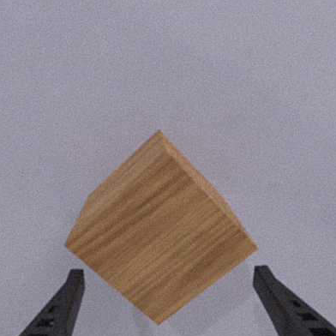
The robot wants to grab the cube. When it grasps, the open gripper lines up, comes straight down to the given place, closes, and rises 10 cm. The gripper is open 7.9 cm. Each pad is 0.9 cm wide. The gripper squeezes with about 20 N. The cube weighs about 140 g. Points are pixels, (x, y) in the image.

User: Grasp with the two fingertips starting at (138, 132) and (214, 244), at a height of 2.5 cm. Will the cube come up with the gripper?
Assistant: Yes
